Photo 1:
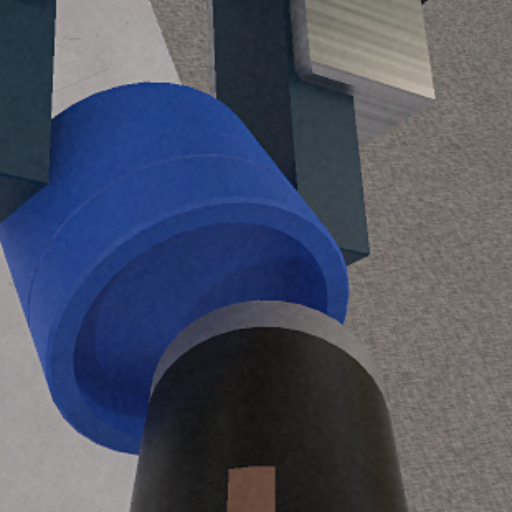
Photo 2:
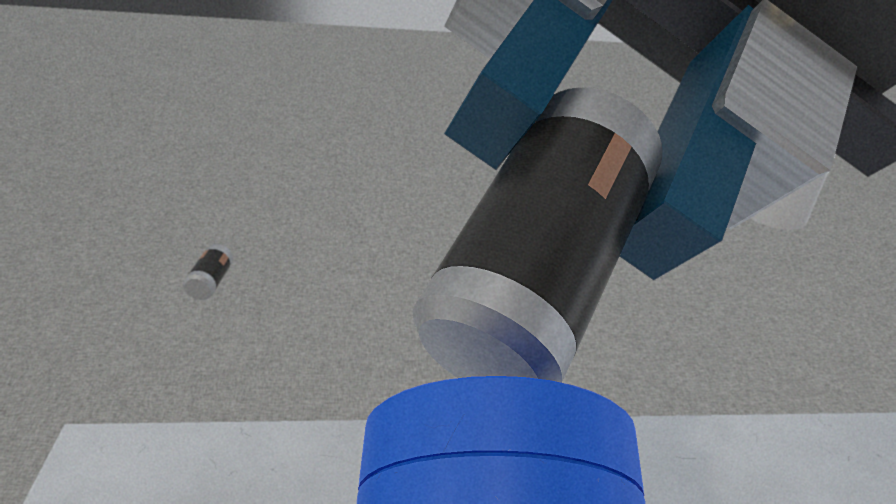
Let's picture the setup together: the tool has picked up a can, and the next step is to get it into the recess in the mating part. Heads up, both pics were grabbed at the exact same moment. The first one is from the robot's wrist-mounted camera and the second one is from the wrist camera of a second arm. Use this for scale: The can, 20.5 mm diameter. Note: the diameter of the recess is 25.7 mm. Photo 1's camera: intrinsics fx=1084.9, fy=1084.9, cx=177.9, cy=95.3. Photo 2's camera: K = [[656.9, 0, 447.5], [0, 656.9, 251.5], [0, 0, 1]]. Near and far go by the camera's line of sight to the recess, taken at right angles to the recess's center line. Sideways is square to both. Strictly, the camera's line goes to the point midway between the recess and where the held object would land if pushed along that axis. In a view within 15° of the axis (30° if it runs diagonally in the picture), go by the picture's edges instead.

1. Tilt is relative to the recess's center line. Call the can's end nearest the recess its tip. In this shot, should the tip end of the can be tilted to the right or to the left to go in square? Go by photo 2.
It should be tilted to the right.

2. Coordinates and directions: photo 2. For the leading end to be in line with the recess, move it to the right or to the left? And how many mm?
Right, 2.5 mm

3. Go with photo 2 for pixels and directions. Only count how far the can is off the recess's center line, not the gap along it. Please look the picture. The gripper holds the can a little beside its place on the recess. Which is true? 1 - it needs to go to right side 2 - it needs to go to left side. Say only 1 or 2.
1

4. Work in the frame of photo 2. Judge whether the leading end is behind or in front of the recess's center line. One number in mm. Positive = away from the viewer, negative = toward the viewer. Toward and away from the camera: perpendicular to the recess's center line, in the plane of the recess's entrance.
-1.0

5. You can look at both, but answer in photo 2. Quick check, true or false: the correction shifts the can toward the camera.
False

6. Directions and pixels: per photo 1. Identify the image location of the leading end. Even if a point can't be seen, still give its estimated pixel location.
(266, 392)

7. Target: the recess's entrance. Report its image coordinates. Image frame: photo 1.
(204, 336)

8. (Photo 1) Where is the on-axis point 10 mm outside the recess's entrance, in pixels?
(244, 409)

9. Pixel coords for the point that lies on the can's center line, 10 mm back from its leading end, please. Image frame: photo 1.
(267, 462)

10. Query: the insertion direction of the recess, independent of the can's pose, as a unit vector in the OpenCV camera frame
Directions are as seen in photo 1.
[-0.32, -0.45, 0.83]

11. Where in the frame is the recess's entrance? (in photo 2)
(498, 432)

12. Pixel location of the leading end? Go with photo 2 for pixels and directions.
(477, 361)

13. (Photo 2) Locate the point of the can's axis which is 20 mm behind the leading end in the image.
(541, 243)

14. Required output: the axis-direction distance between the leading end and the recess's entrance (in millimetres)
8.6 mm

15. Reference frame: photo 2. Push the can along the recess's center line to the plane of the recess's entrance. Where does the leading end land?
(476, 429)

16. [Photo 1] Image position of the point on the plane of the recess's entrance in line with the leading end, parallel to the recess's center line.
(231, 330)

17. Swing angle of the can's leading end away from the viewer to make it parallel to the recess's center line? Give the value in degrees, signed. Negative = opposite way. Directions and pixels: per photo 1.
-20

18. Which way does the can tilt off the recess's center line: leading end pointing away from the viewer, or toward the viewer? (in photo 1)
Away
